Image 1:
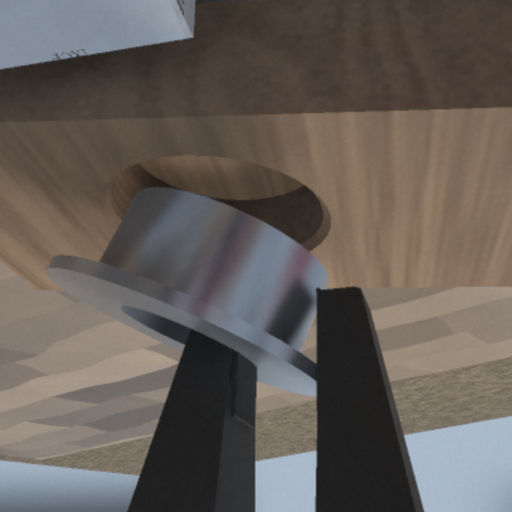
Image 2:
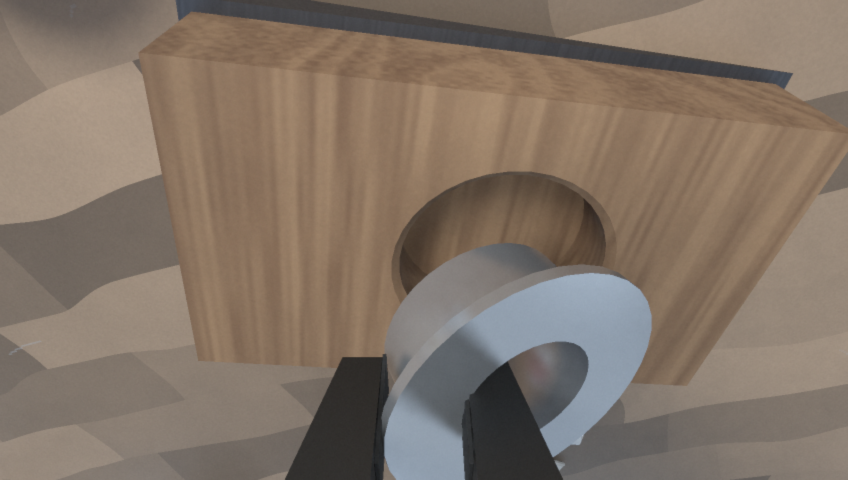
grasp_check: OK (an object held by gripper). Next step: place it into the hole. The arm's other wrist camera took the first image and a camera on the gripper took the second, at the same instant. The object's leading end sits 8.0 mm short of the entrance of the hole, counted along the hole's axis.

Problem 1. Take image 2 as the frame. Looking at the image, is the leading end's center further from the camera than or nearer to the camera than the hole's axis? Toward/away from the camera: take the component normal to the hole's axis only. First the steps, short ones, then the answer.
Image 2: leading end at (475, 324), hole at (503, 269)
Image 1: leading end at (232, 243), hole at (217, 219)
Let g be the gap along the axis, d the offset away from image 2's camera, and s the offset to the right in image 2
s ≈ -6.9 mm
In image 2 it looks 8.2 mm out along the axis: 0.66 g + 0.75 d + 0.04 s = 8.2
In image 1 it looks 3.6 mm out along the axis: 0.89 g - 0.37 d + 0.28 s = 3.6
Solving: g = 8.0 mm, d = 4.3 mm
Answer: Further

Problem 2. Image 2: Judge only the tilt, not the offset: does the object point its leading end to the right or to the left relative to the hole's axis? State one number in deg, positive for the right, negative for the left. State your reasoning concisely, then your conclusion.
Leading end at (475, 324)
10 mm back along its center line: (504, 364)
If it were straight, that would be at (483, 369)
The difference has a component of 21.6 px to the right
At about 6.18 px/mm, that's 21.6 / 6.18 = 3.5 mm
Its tail end leans asin(3.5 / 10) = 20° that way, so its leading end points to the left
Answer: -20

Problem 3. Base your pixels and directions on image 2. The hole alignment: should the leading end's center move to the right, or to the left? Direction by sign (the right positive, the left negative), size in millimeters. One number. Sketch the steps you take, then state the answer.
Leading end at (475, 324), hole at (503, 269)
Gap along the axis ≈ 8.0 mm
Pushed straight in, it lands at (470, 293)
Its miss has a component of 36.9 px to the left
Scale that way ≈ 5.38 px/mm
Offset = 36.9 / 5.38 = 6.9 mm
Answer: 6.9
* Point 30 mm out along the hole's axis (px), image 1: (196, 386)
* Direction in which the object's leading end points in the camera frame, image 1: [0.36, -0.85, 0.37]
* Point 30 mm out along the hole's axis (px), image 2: (539, 411)
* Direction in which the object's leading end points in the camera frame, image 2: [-0.39, -0.53, 0.75]
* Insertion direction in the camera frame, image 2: [-0.04, -0.60, 0.80]
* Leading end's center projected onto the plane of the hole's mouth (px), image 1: (237, 201)

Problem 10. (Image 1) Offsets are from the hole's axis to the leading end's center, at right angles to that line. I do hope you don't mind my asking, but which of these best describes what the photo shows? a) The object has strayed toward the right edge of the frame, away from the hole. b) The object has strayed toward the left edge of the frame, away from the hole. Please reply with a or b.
a

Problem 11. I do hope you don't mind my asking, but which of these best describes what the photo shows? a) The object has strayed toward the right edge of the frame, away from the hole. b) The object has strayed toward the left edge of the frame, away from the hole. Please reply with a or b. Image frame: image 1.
a

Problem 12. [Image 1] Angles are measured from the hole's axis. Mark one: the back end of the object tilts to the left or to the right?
left

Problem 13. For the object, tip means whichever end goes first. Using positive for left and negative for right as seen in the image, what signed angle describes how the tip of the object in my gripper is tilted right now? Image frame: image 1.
-18°
